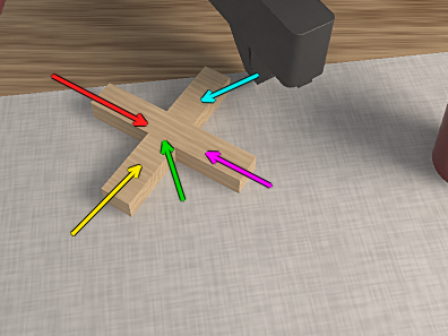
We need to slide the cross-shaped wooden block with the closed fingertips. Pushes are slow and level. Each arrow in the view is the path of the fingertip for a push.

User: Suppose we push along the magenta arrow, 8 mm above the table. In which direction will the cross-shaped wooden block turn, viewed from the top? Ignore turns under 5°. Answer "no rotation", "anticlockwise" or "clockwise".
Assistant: no rotation

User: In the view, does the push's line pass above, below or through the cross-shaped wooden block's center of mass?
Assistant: Through it

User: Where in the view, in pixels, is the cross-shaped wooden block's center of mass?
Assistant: (171, 135)

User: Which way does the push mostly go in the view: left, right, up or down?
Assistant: left

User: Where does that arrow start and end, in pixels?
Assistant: From (269, 185) to (208, 153)
